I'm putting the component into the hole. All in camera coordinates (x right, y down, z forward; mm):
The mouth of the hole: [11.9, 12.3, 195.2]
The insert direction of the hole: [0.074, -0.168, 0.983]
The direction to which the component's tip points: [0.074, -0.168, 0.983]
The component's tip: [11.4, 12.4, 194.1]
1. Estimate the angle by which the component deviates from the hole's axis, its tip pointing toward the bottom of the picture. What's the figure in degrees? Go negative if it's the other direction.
0
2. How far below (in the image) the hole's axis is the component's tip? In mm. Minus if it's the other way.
0
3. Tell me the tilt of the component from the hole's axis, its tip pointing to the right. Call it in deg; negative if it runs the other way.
0
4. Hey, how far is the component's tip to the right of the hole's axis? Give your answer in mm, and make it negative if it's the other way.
0
